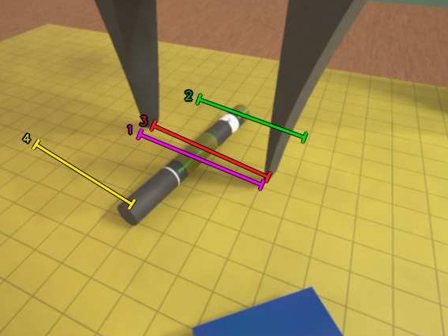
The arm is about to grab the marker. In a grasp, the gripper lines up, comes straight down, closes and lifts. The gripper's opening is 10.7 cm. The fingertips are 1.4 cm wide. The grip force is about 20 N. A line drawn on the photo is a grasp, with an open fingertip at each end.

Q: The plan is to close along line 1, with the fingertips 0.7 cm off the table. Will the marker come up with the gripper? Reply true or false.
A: true
